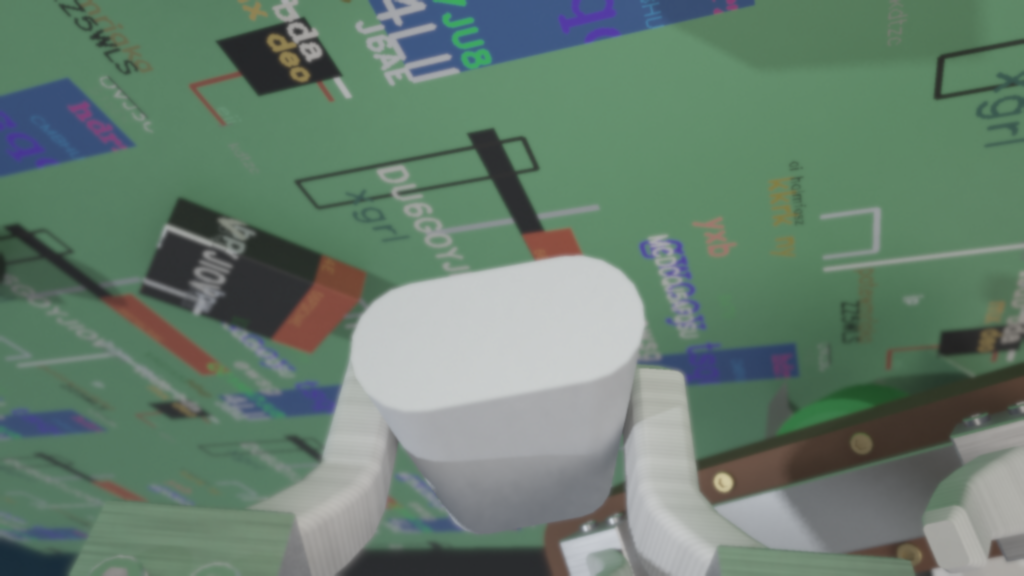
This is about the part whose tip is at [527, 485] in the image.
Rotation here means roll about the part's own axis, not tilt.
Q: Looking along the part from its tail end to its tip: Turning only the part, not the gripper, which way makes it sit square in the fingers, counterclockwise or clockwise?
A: clockwise

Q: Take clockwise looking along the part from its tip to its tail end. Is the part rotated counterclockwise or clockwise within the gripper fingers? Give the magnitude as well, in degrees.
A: 14° clockwise

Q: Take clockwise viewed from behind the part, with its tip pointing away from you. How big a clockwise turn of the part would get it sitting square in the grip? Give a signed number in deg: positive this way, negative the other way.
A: 14
